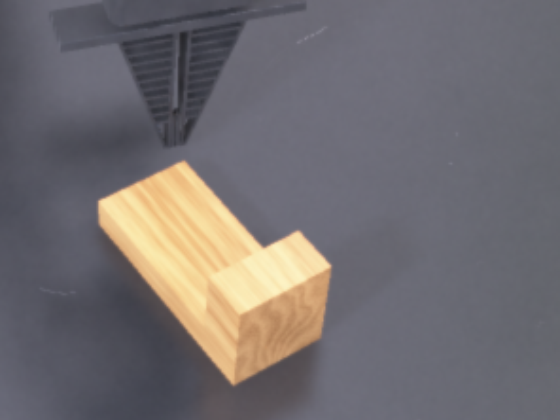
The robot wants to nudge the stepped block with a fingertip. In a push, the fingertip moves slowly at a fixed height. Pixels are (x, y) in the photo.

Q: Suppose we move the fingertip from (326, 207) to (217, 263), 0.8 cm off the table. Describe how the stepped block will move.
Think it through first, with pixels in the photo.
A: In the photo, it goes mostly left.
The center of mass is at (226, 277). Projected to the push's height, it's at (225, 288).
The push's line passes above the center of mass.
Pushing left, above the center of mass, turns it counterclockwise.
Answer: It slides, and turns counterclockwise by about 25° (seen from above).
